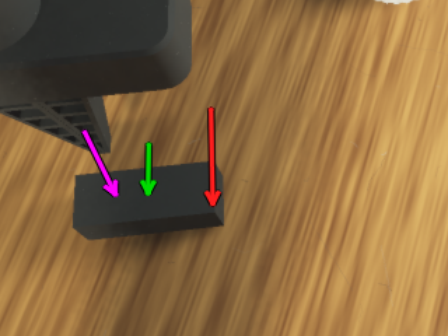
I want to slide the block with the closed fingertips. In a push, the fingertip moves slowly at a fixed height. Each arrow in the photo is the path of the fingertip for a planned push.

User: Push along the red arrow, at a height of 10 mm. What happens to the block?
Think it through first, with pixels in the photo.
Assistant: The push goes from [211, 109] to [212, 203].
In the photo, it goes mostly down.
The center of mass is at [150, 200].
The push's line passes right of the center of mass.
Pushing down, right of the center of mass, turns it clockwise.
Answer: It slides, and turns clockwise by about 30° (seen from above).
